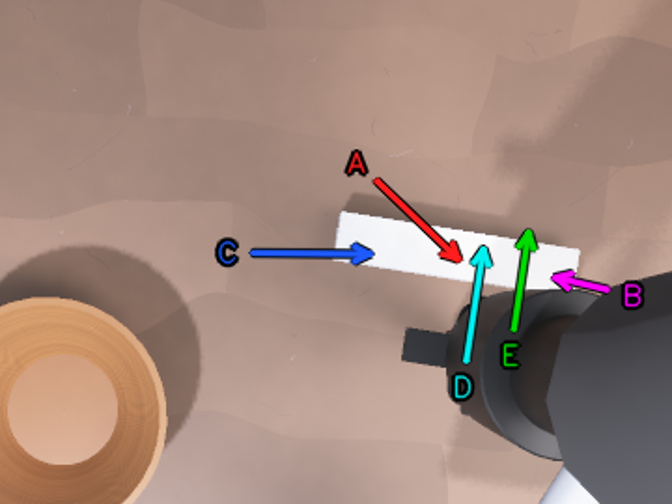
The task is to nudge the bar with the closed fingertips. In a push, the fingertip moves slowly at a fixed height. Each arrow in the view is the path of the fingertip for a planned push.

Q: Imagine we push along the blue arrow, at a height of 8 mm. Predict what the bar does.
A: It slides along with almost no turn.

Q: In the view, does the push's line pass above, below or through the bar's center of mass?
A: Through it

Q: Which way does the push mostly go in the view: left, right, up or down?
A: right

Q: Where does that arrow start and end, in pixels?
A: From [252, 252] to [369, 254]
